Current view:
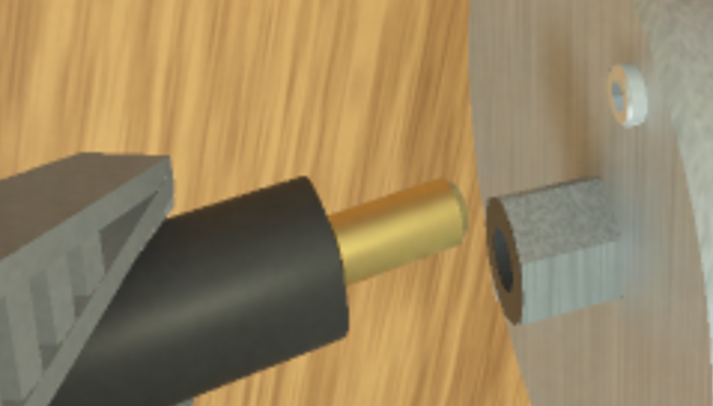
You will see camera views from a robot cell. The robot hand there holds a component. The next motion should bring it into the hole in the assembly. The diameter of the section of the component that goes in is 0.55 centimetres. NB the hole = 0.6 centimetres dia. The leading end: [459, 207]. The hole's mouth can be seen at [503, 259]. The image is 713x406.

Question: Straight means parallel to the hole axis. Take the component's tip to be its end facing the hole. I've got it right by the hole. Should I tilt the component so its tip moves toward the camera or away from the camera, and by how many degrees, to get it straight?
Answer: Tip toward the camera, 5°

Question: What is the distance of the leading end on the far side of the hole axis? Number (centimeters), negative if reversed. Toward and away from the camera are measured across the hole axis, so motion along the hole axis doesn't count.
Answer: -1.84

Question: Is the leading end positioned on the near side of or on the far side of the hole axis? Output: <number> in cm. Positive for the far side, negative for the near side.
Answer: -1.84

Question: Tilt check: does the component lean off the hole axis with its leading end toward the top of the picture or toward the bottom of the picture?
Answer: up

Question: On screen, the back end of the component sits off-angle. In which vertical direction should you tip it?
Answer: Up
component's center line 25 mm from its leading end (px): [119, 327]
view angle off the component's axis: 74 degrees
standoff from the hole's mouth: 0.72 cm
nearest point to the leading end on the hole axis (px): [429, 278]
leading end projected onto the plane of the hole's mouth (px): [544, 188]
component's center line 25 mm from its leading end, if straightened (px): [113, 285]
